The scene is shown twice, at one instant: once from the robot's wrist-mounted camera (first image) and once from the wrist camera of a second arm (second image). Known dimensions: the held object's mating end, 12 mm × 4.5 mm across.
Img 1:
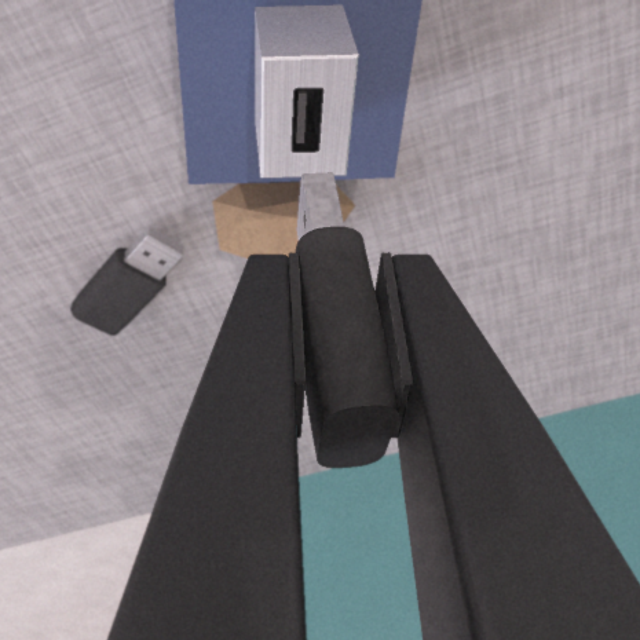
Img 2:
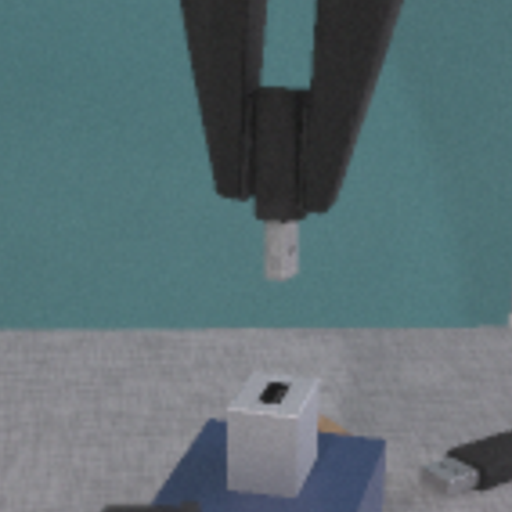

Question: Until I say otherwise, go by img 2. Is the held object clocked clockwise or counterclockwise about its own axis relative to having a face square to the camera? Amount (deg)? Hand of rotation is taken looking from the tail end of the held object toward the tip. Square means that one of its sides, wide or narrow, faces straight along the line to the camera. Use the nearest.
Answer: Can't tell exactly from this view: somewhere between 33 degrees clockwise and 3 degrees clockwise. I'd look again from closer, or from another side.

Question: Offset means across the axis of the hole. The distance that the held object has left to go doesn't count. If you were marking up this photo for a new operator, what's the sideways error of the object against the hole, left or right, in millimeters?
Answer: Right, 1.1 mm

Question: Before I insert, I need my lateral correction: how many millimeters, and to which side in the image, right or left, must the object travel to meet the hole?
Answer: 1.1 mm, left

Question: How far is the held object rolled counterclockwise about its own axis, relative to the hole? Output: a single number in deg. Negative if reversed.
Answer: 0

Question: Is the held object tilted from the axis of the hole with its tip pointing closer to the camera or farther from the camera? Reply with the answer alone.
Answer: closer

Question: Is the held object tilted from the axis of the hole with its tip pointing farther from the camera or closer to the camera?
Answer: closer

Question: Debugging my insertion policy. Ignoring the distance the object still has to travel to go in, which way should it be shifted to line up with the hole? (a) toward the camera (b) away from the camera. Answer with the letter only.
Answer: b
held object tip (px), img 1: [314, 201]
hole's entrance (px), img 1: [306, 121]
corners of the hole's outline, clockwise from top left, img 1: [293, 87], [324, 86], [319, 152], [290, 153]
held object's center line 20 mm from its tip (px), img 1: [333, 314]
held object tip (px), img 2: [280, 276]
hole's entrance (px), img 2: [274, 392]
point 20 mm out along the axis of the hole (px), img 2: [275, 307]
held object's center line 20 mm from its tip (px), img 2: [282, 179]
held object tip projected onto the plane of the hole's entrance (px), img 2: [279, 399]
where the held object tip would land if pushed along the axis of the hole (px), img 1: [296, 103]
